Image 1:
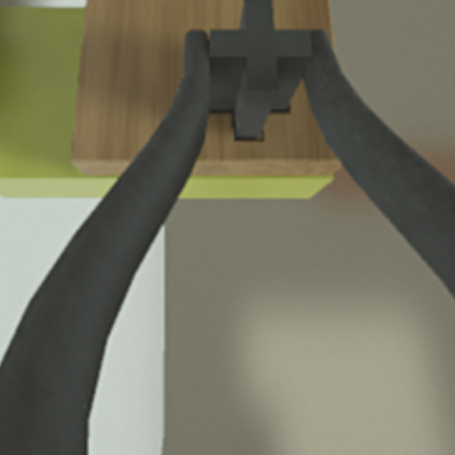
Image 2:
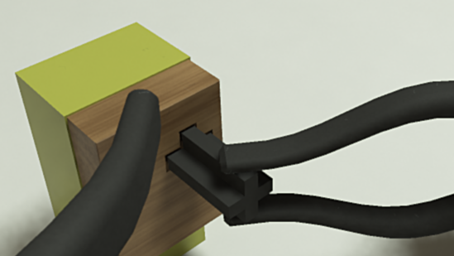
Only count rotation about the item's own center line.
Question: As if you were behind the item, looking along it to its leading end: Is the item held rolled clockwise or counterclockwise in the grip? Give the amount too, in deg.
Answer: 0°
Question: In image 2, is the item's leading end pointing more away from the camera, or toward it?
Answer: away
